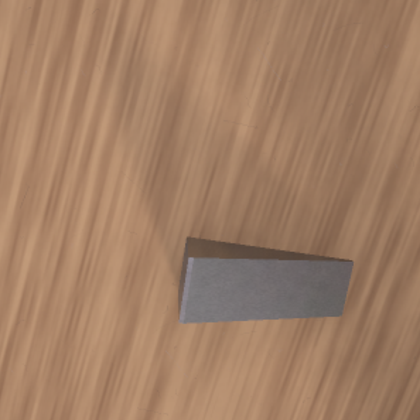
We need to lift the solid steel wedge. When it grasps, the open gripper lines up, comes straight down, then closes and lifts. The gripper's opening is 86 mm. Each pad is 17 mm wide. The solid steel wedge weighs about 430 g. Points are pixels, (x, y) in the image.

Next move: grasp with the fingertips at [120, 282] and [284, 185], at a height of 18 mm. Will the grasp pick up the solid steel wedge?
No
